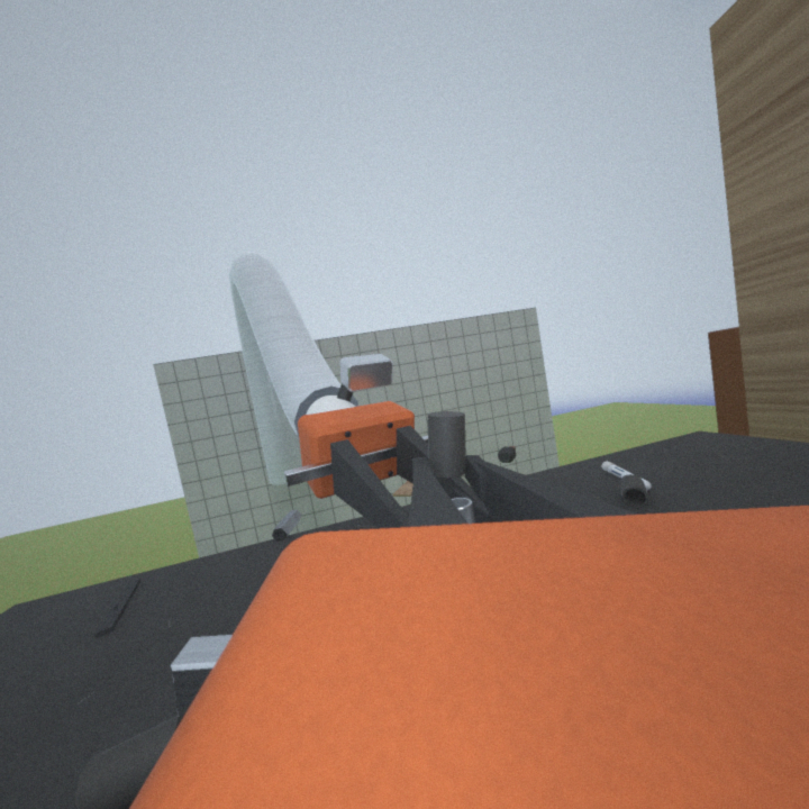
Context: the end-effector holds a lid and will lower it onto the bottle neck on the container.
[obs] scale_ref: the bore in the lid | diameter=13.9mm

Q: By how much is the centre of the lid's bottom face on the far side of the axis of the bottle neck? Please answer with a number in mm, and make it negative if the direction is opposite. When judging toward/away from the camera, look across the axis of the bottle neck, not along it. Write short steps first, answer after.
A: Lower end at [447, 471], bottle neck at [458, 503]
Gap along the axis ≈ 15.5 mm
Pushed straight on, it lands at [452, 502]
Its miss has a component of 1.4 px away from the camera
Scale that way ≈ 0.84 px/mm
Offset = 1.4 / 0.84 = 1.7 mm
Answer: 1.7
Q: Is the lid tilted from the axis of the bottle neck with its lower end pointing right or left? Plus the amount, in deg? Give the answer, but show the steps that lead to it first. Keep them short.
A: Lower end at [447, 471]
20 mm back along its center line: [446, 431]
If it were straight, that would be at [440, 431]
The difference has a component of 6.2 px right
At about 2.09 px/mm, that's 6.2 / 2.09 = 3.0 mm
Its top leans asin(3.0 / 20) = 9° that way, so its lower end points left
Answer: left, 9°
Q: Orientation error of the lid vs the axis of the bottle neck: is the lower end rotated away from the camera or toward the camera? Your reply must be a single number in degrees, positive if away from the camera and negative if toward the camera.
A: 2
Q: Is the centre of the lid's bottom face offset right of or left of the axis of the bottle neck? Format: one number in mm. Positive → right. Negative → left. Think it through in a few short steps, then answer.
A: Lower end at [447, 471], bottle neck at [458, 503]
Gap along the axis ≈ 15.5 mm
Pushed straight on, it lands at [452, 502]
Its miss has a component of 5.5 px left
Scale that way ≈ 2.06 px/mm
Offset = 5.5 / 2.06 = 2.7 mm
Answer: -2.7
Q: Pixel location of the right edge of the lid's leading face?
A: [465, 471]
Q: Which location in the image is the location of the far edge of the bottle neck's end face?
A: [457, 497]
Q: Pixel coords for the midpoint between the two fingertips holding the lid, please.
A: [446, 467]
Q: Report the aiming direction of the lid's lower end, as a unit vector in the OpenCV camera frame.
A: [0.03, 0.99, 0.11]
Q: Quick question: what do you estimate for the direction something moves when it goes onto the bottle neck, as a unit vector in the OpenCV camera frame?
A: [0.18, 0.98, 0.07]
